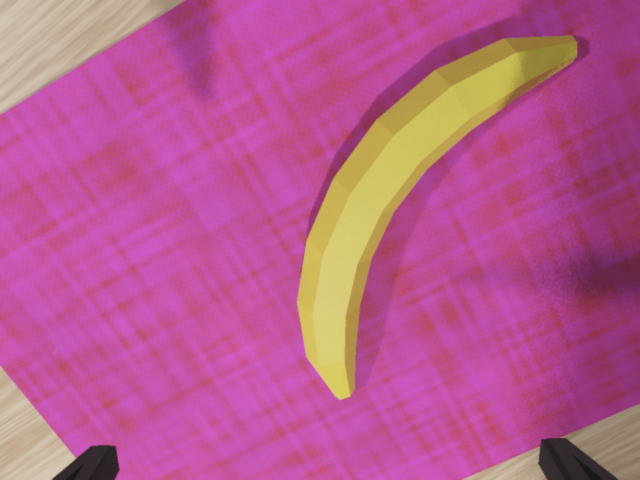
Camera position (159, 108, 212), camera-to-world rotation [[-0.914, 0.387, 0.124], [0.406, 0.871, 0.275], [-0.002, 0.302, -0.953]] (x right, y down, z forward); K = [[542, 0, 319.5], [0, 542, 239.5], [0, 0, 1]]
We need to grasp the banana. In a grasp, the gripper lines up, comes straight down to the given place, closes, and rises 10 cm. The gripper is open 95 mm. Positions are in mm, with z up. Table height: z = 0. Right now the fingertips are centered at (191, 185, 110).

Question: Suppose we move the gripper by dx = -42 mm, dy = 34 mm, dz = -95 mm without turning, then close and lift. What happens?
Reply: A finger hits the banana on the way in.
